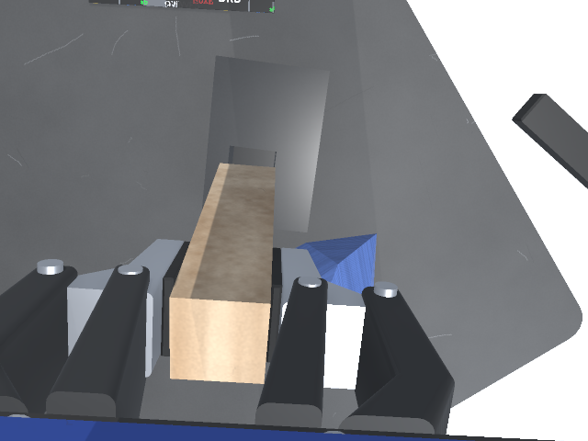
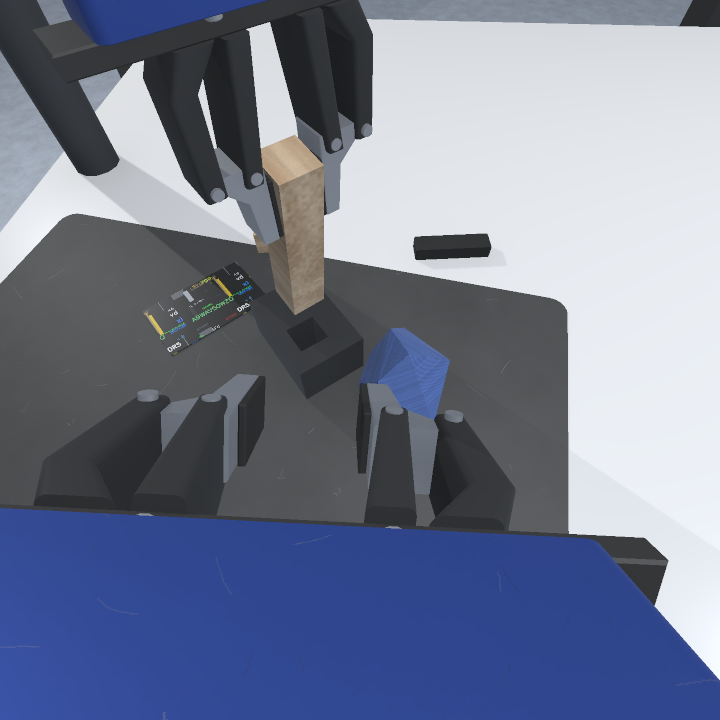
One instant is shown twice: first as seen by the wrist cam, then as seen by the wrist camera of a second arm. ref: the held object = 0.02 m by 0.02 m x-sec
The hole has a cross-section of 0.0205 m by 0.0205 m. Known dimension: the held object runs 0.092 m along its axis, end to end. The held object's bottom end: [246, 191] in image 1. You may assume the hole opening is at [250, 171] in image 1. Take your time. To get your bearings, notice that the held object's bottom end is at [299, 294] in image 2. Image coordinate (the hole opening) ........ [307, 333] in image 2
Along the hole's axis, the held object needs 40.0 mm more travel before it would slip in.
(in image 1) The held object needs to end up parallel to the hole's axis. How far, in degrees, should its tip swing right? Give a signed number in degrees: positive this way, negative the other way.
-1

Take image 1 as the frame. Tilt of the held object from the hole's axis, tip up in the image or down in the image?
Up

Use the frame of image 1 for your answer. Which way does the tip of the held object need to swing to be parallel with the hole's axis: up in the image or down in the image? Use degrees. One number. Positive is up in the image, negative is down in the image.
-9

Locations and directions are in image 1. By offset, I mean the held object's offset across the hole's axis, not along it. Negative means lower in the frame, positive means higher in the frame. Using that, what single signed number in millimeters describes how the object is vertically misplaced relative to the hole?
-1.1 mm

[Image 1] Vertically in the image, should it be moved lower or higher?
Higher

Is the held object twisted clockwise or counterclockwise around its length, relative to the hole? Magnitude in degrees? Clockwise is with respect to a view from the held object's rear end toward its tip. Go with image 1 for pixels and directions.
3° counterclockwise

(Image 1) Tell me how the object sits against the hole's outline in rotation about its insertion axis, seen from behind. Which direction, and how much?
Counterclockwise, 3 degrees
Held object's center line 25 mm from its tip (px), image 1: [241, 217]
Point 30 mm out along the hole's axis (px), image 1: [247, 183]
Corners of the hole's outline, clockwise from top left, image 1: [229, 145], [276, 151], [270, 197], [225, 191]
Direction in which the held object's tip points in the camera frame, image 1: [-0.02, -0.39, 0.92]
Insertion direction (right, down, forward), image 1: [-0.04, -0.24, 0.97]
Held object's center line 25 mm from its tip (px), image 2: [297, 268]
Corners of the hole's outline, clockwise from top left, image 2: [286, 330], [312, 316], [328, 336], [301, 351]
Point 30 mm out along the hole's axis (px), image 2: [301, 304]
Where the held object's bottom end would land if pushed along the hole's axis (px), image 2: [308, 334]
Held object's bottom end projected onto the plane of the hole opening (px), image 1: [250, 174]
